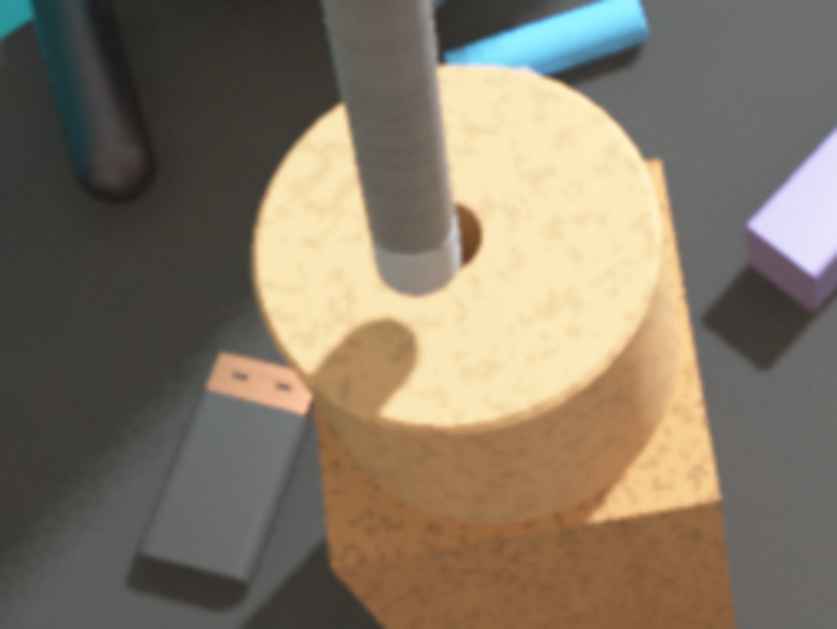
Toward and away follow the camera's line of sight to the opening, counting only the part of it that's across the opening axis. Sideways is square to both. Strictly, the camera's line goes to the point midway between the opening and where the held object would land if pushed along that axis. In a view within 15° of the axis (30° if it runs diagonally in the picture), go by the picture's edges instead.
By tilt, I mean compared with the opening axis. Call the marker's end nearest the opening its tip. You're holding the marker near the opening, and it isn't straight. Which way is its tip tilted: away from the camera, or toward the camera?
toward
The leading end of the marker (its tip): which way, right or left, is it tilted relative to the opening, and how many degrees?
Left, 8.3°
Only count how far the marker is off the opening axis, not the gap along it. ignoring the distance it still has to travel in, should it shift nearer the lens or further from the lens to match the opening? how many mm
further from the lens, 8 mm
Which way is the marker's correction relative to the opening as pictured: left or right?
Right
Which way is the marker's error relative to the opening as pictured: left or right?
Left
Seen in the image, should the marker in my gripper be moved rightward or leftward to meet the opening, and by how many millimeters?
Rightward, 5 mm
